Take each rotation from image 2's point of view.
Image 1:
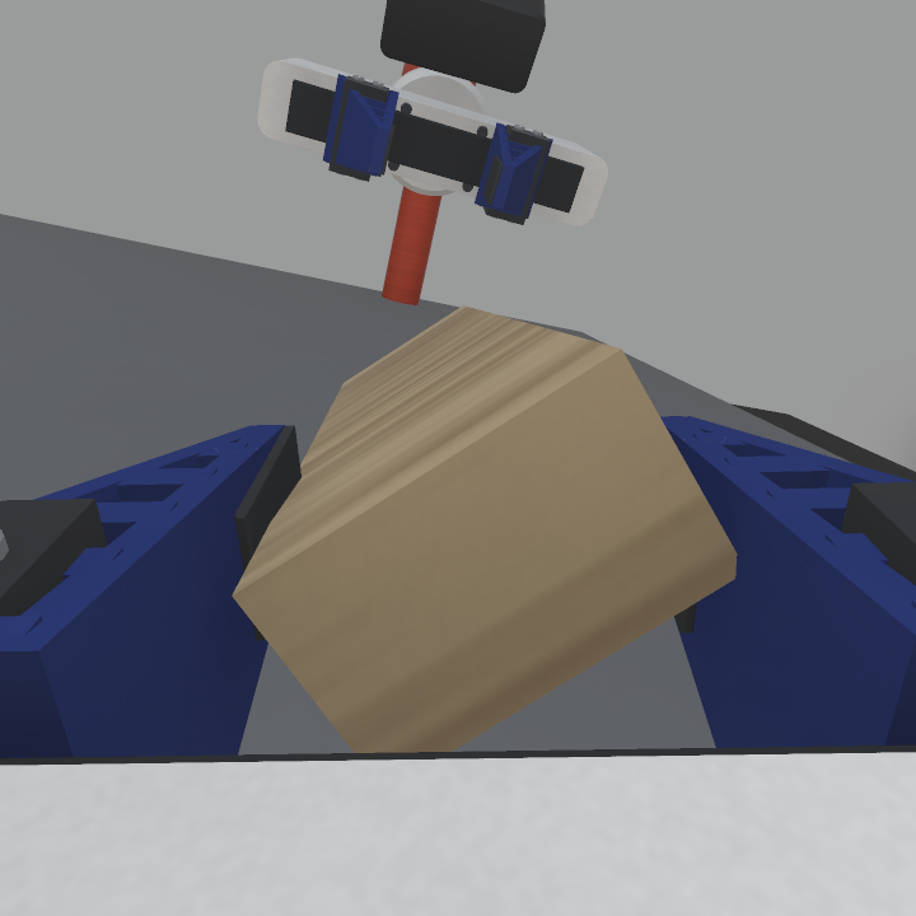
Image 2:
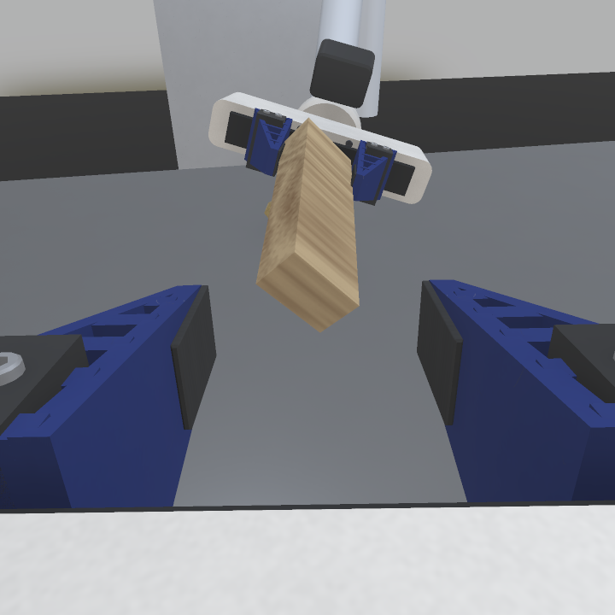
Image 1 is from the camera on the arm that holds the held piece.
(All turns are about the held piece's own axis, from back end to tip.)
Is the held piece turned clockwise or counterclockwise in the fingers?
Clockwise
